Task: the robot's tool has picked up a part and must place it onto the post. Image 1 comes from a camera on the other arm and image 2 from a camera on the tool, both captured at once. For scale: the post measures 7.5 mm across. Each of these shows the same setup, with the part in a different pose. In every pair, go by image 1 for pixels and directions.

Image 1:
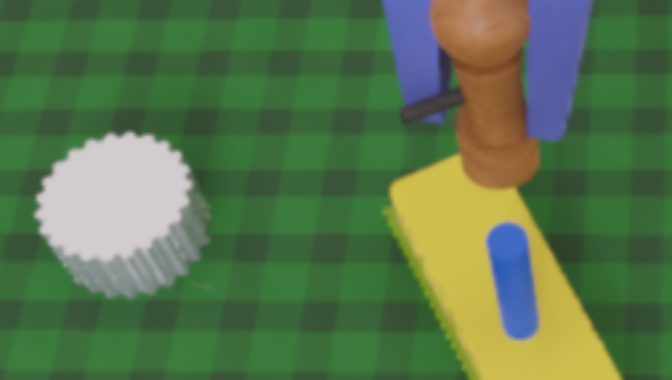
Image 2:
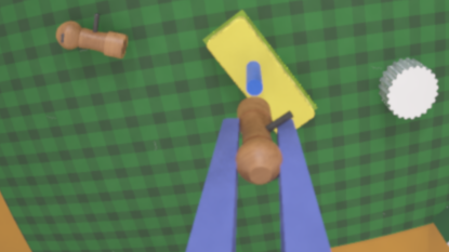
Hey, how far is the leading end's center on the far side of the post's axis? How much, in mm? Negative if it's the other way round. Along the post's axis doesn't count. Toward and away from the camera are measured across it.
1
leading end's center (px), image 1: (500, 161)
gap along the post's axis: 24 mm

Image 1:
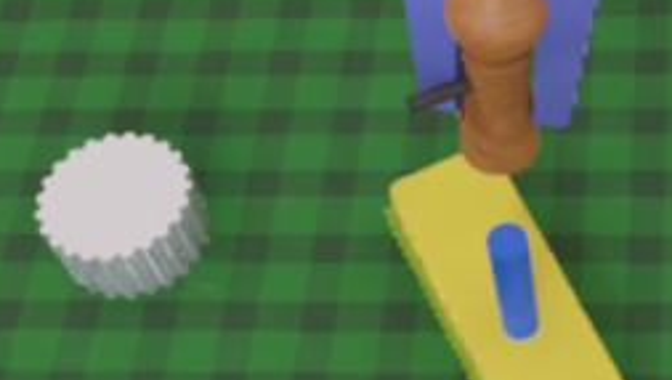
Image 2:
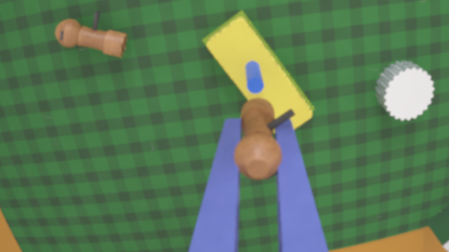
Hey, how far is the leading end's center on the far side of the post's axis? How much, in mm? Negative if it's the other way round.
3
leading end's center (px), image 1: (499, 145)
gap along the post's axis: 25 mm

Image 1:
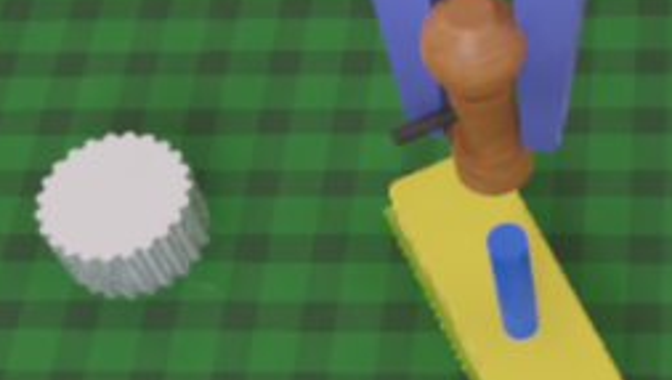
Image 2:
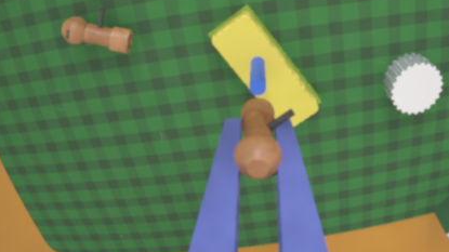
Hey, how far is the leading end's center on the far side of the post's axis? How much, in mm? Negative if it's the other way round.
0
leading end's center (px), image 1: (494, 163)
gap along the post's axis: 25 mm

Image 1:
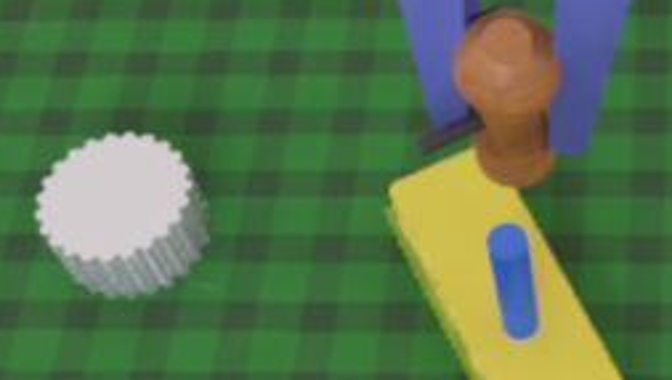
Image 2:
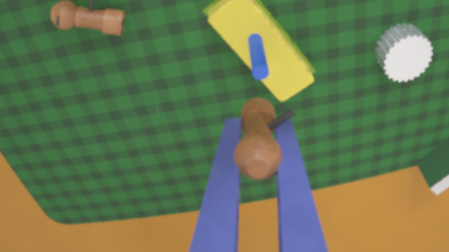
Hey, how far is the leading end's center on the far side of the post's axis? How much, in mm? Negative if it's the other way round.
-1
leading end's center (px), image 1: (515, 151)
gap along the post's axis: 29 mm

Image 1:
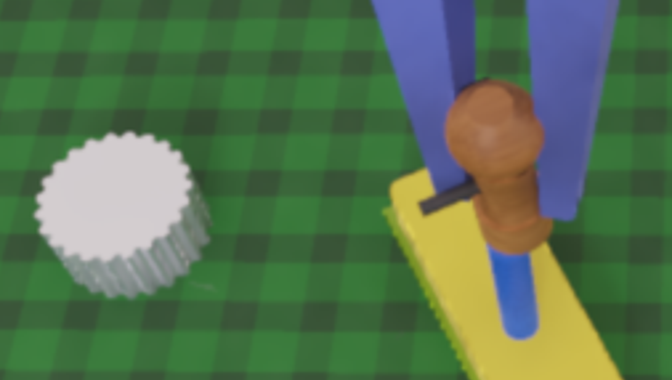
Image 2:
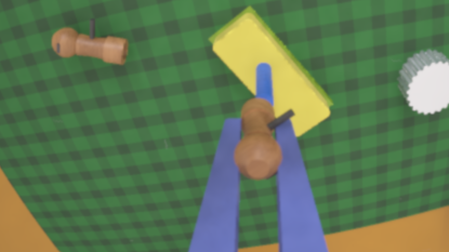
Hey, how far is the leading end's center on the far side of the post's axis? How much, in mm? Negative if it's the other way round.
-2
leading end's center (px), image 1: (516, 222)
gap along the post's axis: 10 mm

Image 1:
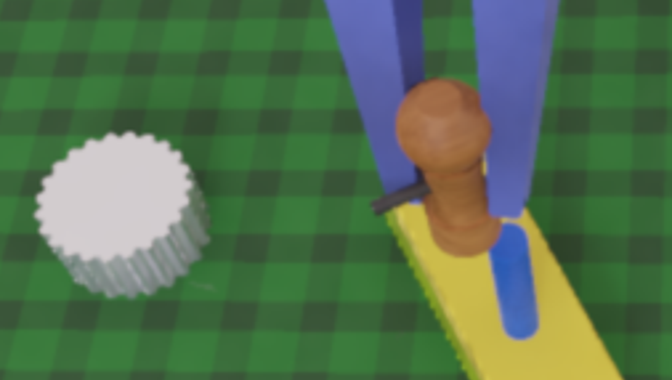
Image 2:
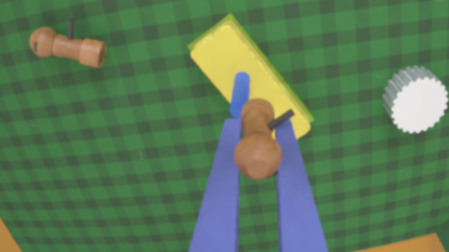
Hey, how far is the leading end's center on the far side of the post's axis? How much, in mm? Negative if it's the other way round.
3
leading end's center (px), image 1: (466, 227)
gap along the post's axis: 2 mm
